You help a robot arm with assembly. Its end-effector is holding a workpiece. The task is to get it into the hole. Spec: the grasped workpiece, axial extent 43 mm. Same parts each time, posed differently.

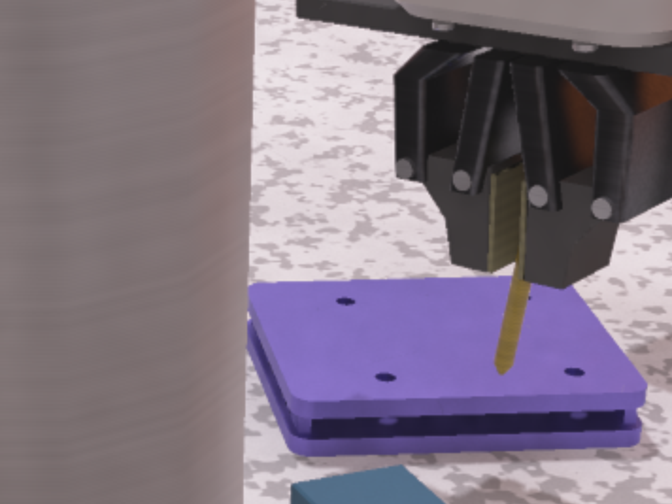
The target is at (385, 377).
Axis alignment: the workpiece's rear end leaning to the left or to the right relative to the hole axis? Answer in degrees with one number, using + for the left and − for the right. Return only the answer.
-6
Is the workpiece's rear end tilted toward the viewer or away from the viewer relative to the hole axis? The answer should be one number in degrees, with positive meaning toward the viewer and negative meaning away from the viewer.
4
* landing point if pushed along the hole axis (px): (496, 415)
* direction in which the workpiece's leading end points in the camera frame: [-0.08, 0.87, 0.49]

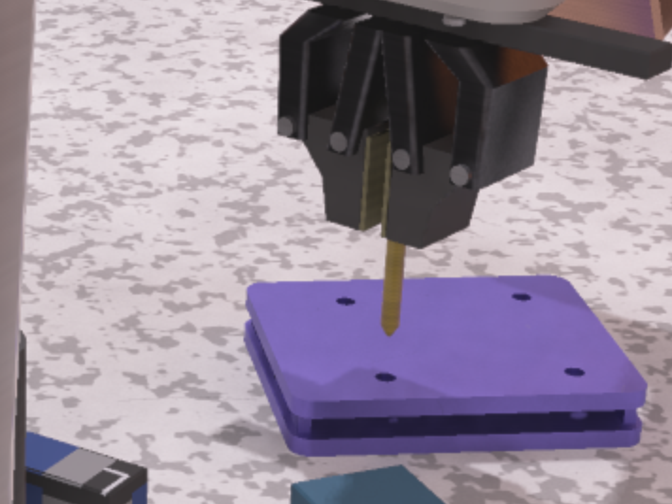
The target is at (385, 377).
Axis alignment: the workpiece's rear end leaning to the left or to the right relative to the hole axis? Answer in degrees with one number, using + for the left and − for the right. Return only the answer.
0
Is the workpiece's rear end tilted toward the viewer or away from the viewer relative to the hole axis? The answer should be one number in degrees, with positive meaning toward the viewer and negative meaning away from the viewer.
0
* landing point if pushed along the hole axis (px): (385, 377)
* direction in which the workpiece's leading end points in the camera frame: [0.00, 0.91, 0.42]

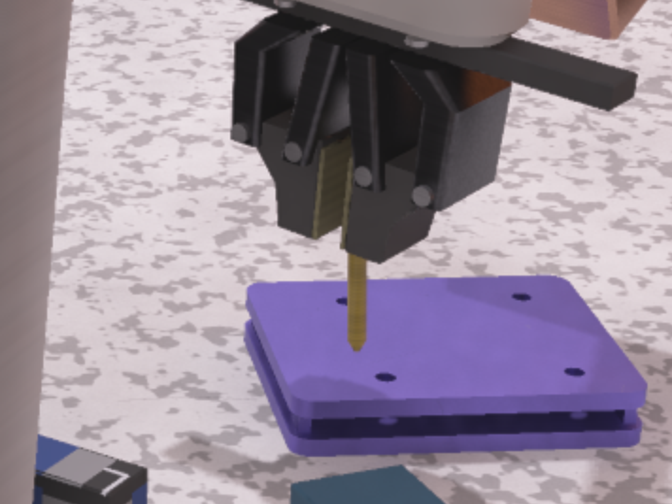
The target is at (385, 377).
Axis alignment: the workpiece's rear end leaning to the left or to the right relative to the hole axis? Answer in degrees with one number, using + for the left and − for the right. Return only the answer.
4
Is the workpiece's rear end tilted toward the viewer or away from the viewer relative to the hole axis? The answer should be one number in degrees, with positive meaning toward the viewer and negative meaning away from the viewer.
-7
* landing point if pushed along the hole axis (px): (353, 389)
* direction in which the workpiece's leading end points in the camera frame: [0.04, 0.96, 0.29]

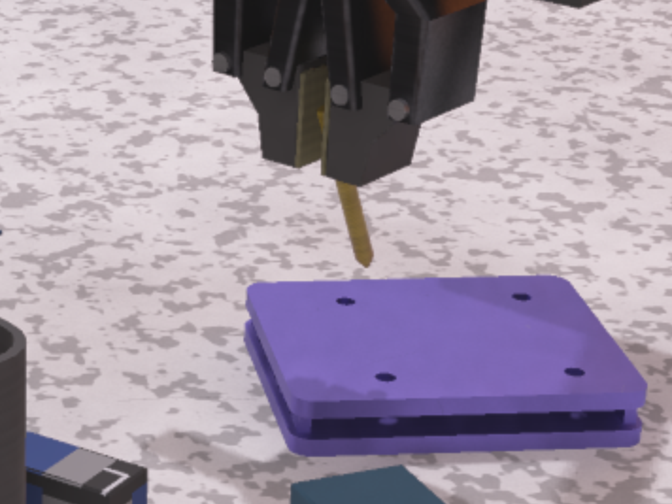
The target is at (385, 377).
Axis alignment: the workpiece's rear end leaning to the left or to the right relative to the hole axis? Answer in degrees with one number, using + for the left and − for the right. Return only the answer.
16
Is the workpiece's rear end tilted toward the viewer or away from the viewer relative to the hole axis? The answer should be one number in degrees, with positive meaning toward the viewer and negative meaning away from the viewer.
9
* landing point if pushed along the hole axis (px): (359, 372)
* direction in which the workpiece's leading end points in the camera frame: [0.30, 0.82, 0.49]

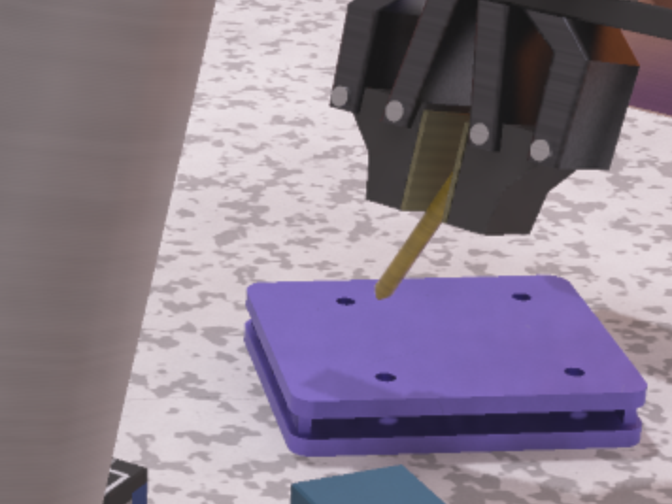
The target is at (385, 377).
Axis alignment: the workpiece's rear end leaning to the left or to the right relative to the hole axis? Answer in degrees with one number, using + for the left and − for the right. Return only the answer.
-24
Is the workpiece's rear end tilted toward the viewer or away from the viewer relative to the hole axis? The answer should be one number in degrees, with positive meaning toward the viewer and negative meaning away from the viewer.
18
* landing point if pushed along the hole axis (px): (371, 384)
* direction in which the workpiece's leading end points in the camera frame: [-0.34, 0.65, 0.68]

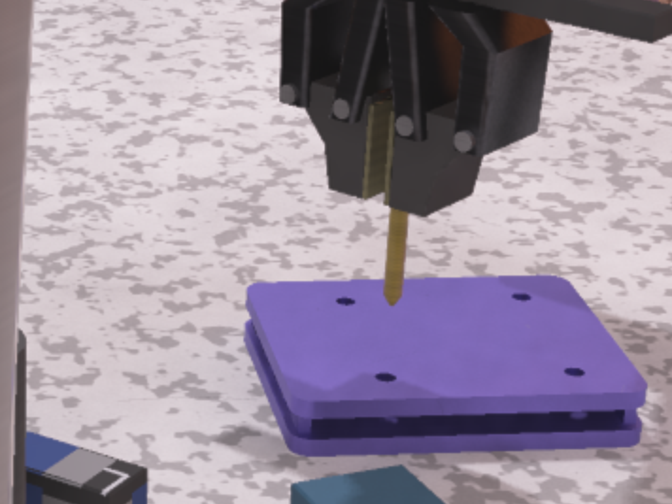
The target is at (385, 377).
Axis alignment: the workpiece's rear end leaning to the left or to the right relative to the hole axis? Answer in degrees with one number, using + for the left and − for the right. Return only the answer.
0
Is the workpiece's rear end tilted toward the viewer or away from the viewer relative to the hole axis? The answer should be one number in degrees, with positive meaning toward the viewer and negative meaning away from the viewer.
0
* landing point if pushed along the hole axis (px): (386, 377)
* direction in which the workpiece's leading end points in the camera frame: [0.00, 0.91, 0.42]

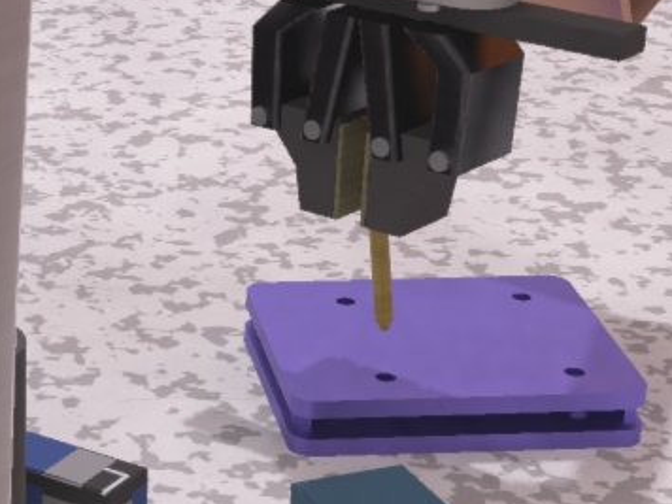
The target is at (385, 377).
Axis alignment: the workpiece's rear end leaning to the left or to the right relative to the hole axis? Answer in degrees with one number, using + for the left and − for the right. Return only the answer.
8
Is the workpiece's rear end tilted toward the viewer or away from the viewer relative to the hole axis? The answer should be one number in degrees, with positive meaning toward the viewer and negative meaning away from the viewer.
-7
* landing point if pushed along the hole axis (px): (381, 376)
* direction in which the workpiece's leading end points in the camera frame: [0.11, 0.95, 0.29]

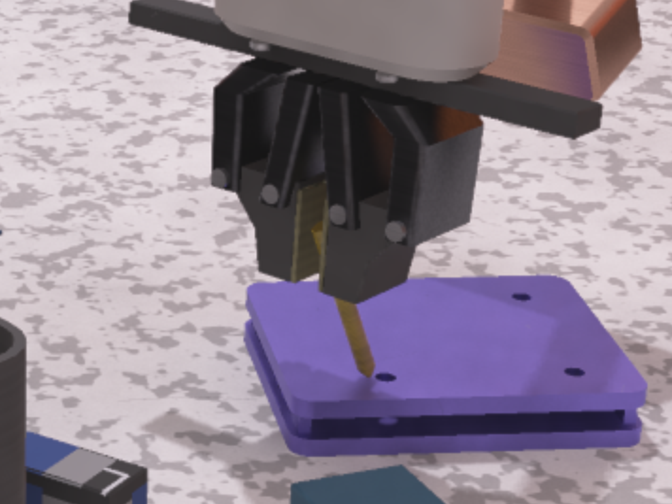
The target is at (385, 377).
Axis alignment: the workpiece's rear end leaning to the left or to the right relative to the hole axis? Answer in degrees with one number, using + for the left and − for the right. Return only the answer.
19
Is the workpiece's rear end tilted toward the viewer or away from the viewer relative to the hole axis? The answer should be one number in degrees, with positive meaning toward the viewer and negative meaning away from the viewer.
9
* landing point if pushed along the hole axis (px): (369, 377)
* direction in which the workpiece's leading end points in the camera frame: [0.34, 0.81, 0.47]
